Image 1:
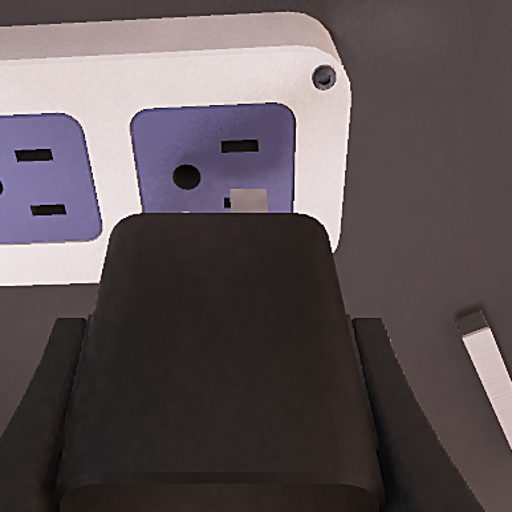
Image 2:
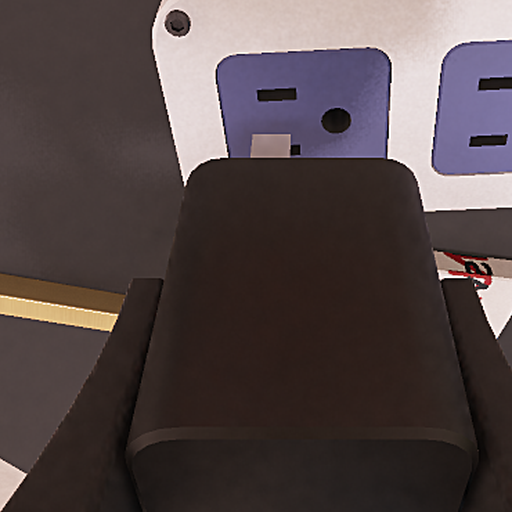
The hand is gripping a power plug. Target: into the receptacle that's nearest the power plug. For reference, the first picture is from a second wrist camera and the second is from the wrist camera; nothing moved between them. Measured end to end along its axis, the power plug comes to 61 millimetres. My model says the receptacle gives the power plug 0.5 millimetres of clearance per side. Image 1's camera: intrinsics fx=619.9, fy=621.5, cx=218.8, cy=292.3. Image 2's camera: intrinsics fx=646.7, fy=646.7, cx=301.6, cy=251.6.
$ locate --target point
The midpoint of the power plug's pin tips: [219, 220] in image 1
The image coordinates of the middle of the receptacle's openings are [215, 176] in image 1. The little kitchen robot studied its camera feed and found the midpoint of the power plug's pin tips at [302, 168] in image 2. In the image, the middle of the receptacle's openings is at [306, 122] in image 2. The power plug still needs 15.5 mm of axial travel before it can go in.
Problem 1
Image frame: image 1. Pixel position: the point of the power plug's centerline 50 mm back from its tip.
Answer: [219, 453]

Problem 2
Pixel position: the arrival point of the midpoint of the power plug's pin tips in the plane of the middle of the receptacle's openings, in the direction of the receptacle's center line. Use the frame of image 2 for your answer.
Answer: [301, 119]

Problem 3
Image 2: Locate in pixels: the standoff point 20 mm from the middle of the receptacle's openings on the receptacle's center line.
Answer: [307, 187]

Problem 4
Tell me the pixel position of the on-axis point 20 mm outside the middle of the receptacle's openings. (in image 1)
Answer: [214, 230]

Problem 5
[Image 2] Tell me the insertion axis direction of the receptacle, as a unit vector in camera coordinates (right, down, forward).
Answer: [-0.01, -0.70, 0.71]

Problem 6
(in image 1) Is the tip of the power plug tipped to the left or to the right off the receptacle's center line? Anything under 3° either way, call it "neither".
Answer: neither

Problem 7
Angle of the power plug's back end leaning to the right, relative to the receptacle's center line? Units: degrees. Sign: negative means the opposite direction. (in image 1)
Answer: 1

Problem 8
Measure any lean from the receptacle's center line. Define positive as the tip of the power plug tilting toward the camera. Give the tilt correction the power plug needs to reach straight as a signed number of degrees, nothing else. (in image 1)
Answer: -3

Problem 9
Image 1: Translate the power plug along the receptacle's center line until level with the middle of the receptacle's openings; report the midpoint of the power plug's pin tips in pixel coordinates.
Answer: [219, 179]

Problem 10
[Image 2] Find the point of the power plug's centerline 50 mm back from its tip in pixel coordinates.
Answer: [302, 410]

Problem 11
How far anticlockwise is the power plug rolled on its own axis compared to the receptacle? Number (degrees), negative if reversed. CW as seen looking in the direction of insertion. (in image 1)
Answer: -3

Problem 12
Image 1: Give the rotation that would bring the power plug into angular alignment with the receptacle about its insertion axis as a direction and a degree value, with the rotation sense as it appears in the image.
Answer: anticlockwise 3 deg

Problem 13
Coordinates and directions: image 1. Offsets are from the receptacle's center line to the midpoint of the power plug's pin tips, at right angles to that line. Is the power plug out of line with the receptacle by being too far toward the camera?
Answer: No

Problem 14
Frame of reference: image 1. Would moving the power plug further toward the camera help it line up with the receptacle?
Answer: Yes

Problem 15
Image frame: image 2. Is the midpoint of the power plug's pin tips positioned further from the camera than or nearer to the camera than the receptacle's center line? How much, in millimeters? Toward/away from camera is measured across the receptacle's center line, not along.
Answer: Nearer, 0.8 mm

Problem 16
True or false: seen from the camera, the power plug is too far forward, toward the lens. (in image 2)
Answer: True
